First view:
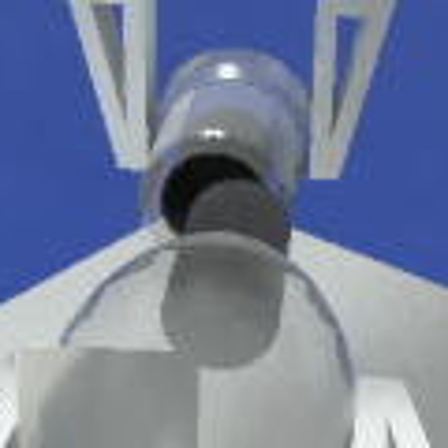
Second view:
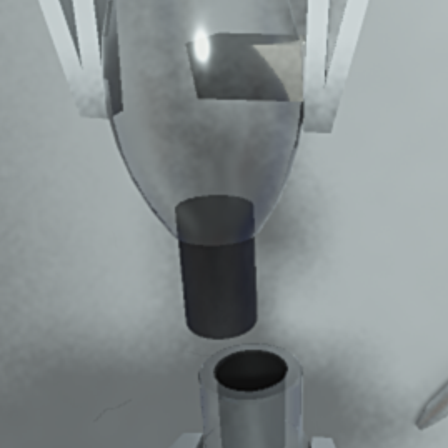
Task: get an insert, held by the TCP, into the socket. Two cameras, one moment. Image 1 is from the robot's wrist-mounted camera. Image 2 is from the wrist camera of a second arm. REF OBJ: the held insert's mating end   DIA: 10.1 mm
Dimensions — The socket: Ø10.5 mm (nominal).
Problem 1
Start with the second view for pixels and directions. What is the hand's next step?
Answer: Move the insert 4 mm to the right and 1 mm away from the viewer. Then push it straight in.
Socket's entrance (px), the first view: [213, 202]
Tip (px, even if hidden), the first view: [239, 226]
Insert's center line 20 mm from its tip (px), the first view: [216, 334]
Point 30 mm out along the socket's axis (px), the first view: [172, 357]
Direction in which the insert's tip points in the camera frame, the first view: [0.00, -0.28, 0.96]
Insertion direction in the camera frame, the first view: [0.00, -0.28, 0.96]
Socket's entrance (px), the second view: [250, 369]
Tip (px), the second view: [222, 321]
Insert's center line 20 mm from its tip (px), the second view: [213, 186]
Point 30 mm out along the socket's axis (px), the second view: [242, 178]
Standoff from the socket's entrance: 9 mm
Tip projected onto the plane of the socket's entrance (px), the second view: [225, 376]
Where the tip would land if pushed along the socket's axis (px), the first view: [248, 186]

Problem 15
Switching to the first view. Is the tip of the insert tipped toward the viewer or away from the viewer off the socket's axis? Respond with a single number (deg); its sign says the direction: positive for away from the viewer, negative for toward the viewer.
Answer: 0.0
